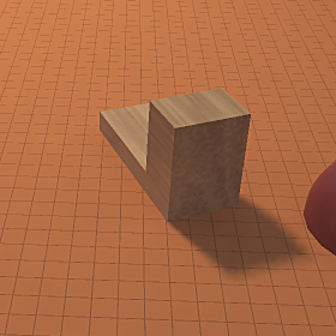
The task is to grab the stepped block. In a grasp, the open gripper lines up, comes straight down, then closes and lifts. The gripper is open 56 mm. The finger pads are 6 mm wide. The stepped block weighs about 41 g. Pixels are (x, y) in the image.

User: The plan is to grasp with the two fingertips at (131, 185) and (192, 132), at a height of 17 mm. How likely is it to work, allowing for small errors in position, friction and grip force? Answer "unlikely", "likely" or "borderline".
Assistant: unlikely
